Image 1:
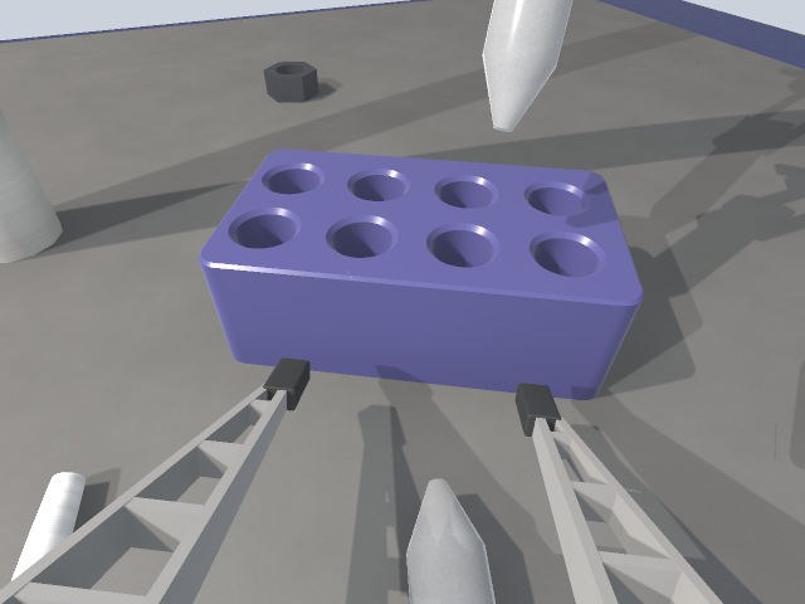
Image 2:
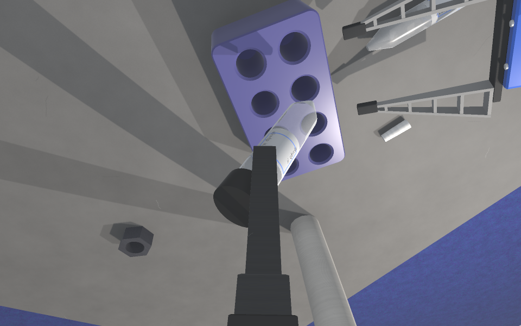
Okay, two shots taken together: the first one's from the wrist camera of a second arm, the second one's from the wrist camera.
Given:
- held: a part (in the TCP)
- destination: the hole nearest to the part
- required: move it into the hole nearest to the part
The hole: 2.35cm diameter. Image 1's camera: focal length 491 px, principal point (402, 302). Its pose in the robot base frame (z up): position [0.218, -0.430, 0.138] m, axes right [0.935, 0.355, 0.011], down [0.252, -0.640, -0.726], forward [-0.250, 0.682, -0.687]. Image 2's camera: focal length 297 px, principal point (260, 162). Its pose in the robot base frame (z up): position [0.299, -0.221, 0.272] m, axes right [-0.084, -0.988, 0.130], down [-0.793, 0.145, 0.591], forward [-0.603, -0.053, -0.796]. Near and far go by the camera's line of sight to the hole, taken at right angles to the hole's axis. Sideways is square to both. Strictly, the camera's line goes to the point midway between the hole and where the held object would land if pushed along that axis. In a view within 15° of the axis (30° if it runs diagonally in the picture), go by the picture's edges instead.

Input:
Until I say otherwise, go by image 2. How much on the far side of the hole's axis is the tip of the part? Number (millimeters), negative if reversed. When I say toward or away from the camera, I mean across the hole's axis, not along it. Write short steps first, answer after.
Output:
Image 2: tip at (310, 103), hole at (304, 89)
Image 1: tip at (502, 129), hole at (463, 243)
Let g be the gap along the axis, d the offset away from image 2's camera, and s the offset to the right in image 2
s ≈ -2.1 mm
In image 2 it looks 11.4 mm out along the axis: 0.46 g + 0.89 d + 0.01 s = 11.4
In image 1 it looks 37.1 mm out along the axis: 0.81 g - 0.18 d - 0.56 s = 37.1
Solving: g = 42.3 mm, d = -9.1 mm
=> -9.1
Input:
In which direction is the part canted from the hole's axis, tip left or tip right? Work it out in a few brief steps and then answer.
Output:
Tip at (310, 103)
50 mm back along its center line: (286, 138)
If it were straight, that would be at (331, 138)
The difference has a component of 38.2 px left
At about 1.6 px/mm, that's 38.2 / 1.6 = 23.9 mm
Its rear end leans asin(23.9 / 50) = 29° that way, so its tip points right
=> Right
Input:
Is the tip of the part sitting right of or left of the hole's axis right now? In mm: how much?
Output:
Left, 2.1 mm
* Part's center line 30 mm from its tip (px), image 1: (526, 28)
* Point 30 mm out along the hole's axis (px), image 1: (471, 170)
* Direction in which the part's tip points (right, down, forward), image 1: [-0.20, 0.96, 0.20]
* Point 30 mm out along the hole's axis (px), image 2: (313, 104)
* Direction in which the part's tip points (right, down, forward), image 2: [0.43, -0.58, 0.69]
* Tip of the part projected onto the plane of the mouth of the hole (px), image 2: (297, 82)
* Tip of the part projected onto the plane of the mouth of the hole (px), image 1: (485, 238)
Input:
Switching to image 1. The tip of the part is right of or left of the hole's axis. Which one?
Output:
Right
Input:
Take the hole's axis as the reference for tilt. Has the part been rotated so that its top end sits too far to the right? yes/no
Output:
yes
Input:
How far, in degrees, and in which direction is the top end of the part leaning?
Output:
5° to the right
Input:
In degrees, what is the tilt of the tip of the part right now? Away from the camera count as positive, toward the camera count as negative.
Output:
-33°
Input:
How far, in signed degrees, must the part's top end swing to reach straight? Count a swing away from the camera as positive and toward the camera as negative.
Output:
-33°
